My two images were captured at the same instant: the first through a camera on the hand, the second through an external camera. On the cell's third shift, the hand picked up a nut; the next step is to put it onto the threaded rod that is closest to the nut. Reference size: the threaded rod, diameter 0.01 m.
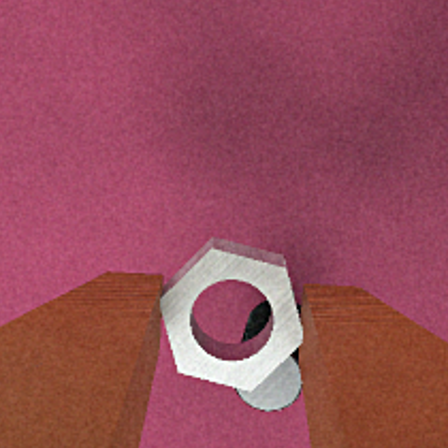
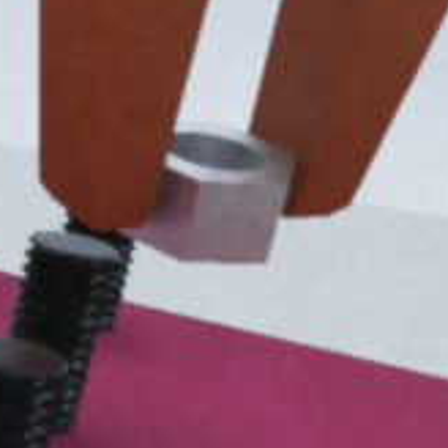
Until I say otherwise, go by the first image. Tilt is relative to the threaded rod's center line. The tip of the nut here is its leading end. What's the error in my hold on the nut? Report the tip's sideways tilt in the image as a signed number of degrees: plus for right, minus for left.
-4°
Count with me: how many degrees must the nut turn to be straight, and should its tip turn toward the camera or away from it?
8 degrees, toward the camera.
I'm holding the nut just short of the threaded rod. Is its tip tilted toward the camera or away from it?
Away from the camera.
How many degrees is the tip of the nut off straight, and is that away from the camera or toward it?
8°, away from the camera
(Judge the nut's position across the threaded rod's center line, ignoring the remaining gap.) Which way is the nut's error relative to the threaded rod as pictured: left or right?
Left
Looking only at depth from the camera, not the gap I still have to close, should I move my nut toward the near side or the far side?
Toward the far side.
